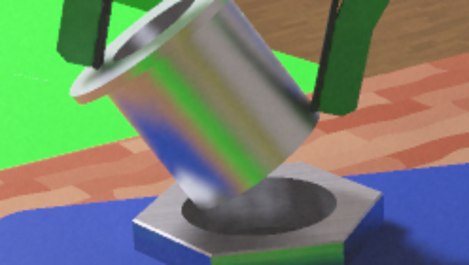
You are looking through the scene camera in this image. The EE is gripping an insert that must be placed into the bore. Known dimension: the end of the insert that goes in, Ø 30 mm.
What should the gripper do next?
Tilt the insert's tail end 34° right and 4° toward the camera, pivoting on its bottom. Shift the insert 2.2 mm toward the camera. Then guide it straight in.
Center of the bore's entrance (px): x=259, y=205
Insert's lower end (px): x=257, y=158
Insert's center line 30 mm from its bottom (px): x=161, y=37
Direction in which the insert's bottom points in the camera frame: [0.58, 0.75, 0.31]
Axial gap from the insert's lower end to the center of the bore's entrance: 8.9 mm
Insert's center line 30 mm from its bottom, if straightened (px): x=249, y=9
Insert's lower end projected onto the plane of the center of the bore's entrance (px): x=259, y=201
